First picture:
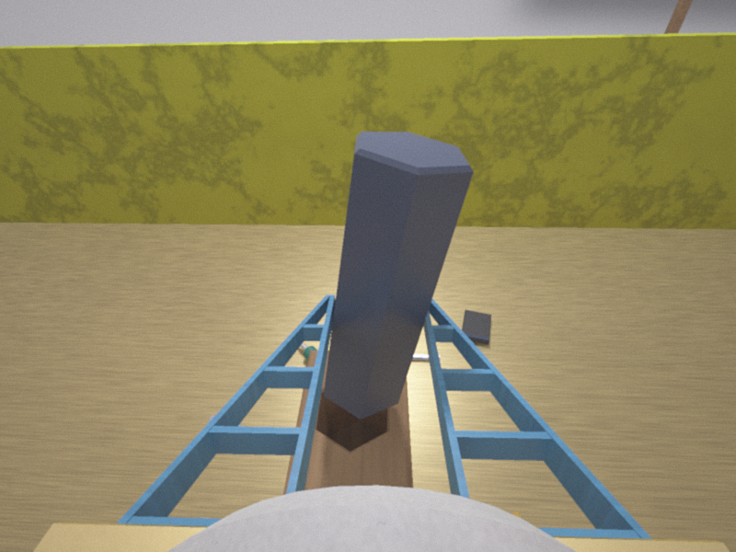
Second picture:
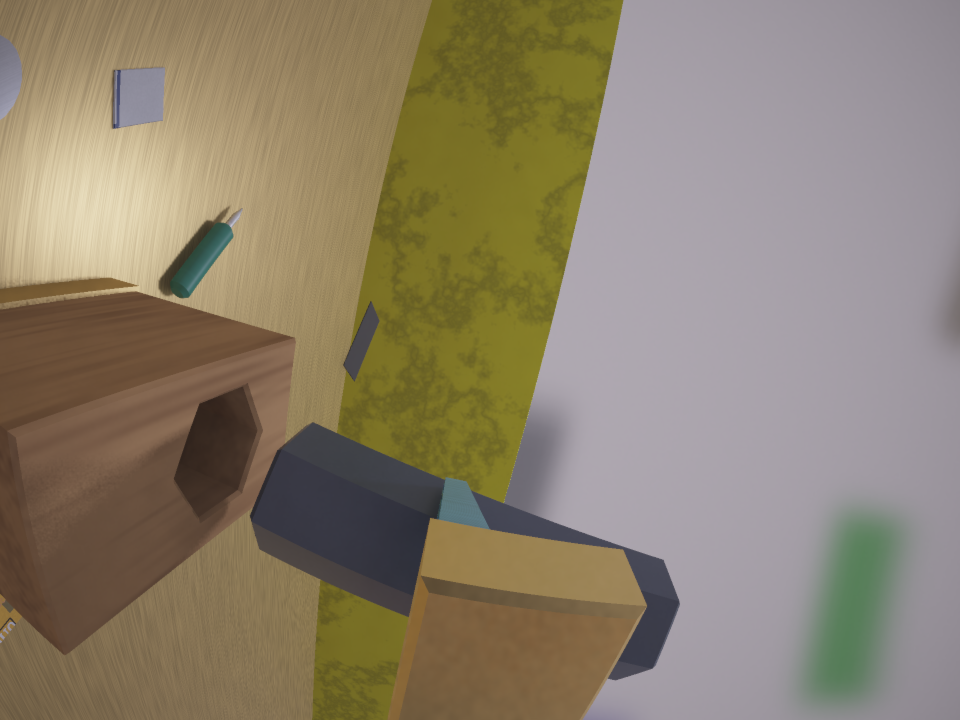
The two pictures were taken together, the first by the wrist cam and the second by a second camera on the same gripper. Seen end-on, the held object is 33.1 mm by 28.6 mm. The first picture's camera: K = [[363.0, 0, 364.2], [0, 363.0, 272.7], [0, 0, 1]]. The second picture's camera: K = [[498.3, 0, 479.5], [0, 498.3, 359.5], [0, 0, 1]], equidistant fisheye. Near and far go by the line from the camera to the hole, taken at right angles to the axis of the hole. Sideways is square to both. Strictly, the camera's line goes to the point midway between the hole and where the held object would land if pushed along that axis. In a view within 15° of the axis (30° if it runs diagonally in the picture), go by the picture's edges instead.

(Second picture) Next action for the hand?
Tilt the held object's back end 5 degrees up in the image and 10 degrees towards the camera, pivoting on its tip. Shift the held object 1.5 mm up in the image and 4.7 mm towards the camera. Then slide it straight in.

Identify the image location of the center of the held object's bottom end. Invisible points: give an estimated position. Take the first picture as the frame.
(361, 383)

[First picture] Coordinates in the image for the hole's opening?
(352, 410)

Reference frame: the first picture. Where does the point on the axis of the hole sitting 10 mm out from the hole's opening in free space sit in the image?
(351, 397)

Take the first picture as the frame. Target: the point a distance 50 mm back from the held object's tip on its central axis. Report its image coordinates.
(382, 284)

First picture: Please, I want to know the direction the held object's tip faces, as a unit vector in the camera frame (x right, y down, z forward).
[-0.14, 0.81, 0.57]

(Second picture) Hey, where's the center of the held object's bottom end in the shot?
(280, 484)

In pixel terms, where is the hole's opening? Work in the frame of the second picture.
(222, 453)

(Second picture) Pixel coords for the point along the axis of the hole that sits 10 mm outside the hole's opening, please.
(256, 467)

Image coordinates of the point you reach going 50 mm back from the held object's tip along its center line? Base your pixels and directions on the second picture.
(480, 570)

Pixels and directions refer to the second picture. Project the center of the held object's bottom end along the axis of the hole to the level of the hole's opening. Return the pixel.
(229, 462)

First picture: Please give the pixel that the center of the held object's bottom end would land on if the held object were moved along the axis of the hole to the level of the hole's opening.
(362, 403)

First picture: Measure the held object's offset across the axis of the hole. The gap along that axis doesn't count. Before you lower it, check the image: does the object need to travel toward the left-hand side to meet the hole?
Yes

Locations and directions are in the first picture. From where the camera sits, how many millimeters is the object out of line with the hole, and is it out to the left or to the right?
4.2 mm, to the right
